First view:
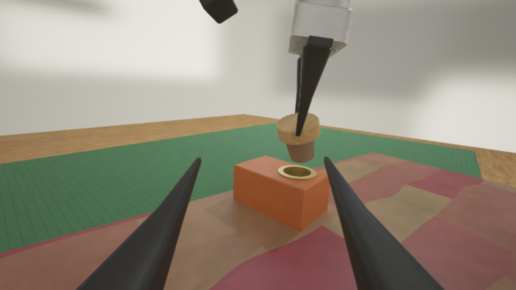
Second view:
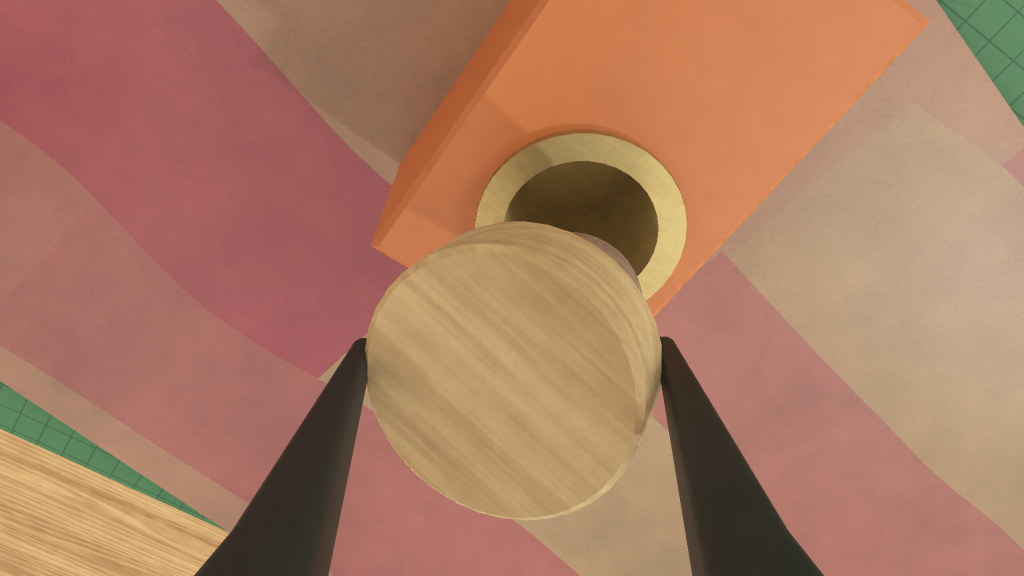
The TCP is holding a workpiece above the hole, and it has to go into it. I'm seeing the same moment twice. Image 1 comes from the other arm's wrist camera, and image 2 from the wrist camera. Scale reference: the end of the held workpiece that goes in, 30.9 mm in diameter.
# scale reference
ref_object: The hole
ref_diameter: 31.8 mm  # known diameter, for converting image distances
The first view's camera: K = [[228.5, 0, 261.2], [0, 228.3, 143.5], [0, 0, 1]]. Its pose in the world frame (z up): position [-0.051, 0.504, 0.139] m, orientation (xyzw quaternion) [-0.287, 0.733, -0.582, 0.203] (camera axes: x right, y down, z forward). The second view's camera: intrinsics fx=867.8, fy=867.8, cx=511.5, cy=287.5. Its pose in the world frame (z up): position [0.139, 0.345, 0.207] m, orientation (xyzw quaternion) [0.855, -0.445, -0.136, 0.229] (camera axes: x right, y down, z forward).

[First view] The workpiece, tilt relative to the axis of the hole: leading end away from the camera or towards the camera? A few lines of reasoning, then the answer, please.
If it were straight, the workpiece would be seen about 74° from end-on
It's seen about 56° from end-on
Its rear end leans 74 - 56 = 18° towards the camera, so its leading end points away from the camera
Answer: Away
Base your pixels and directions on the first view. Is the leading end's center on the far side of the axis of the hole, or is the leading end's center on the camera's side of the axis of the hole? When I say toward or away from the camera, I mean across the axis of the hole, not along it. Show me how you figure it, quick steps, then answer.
The first view: leading end at (302, 155), hole at (297, 171)
The second view: leading end at (574, 299), hole at (580, 233)
Let g be the gap along the axis, d the offset away from the first view's camera, and s the offset to the right in the first view
s ≈ 4.2 mm
In the first view it looks 17.5 mm out along the axis: 0.94 g + 0.34 d = 17.5
In the second view it looks -2.1 mm across the axis (right is positive): 0.98 d - 0.18 s = -2.1
Solving: g = 19.1 mm, d = -1.4 mm
Answer: Camera's side
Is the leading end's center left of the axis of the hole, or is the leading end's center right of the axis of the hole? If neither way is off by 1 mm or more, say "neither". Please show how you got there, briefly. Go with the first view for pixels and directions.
Leading end at (302, 155), hole at (297, 171)
Gap along the axis ≈ 19.2 mm
Pushed straight in, it lands at (300, 172)
Its miss has a component of 3.8 px right
Scale that way ≈ 0.9 px/mm
Offset = 3.8 / 0.9 = 4.2 mm
Answer: Right
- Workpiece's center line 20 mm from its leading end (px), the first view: (299, 140)
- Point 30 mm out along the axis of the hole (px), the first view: (299, 145)
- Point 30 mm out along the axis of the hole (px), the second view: (586, 311)
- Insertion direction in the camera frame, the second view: [0.03, -0.51, 0.86]
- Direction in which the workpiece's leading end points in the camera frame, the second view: [0.33, -0.30, 0.90]
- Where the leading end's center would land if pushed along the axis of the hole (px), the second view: (571, 251)
